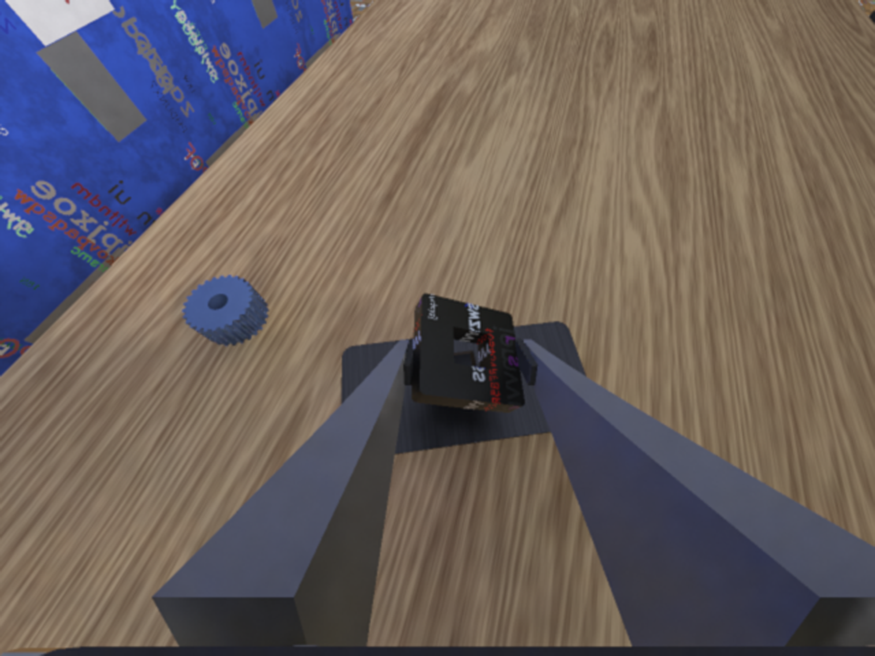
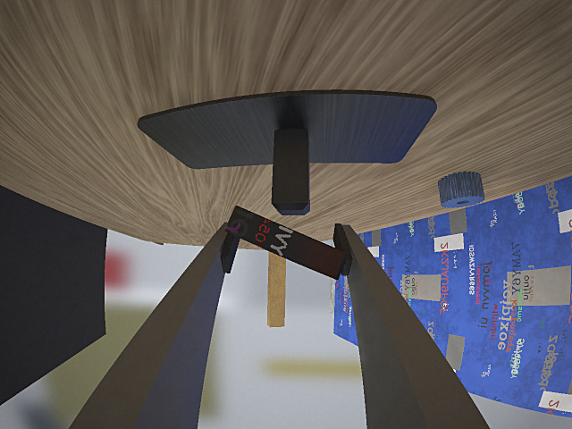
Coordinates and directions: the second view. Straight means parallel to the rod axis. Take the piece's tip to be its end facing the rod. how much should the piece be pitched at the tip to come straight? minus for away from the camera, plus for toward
-3°

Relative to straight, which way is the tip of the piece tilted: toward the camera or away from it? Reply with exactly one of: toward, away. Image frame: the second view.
toward

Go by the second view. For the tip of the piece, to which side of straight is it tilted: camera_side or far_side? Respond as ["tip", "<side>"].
["tip", "camera_side"]

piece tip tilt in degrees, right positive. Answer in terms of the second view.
22

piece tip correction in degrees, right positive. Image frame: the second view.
-22
